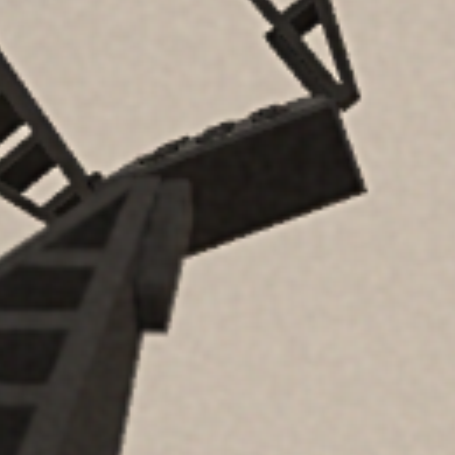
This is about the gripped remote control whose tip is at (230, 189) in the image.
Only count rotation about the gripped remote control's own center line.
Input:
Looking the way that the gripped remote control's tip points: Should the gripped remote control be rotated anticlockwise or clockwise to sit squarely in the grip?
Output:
Clockwise

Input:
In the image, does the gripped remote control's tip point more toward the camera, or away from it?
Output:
Toward

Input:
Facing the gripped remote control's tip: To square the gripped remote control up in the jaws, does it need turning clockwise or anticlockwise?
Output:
Anticlockwise

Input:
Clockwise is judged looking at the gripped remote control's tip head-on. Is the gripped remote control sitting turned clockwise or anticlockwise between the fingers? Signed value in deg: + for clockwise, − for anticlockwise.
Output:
19
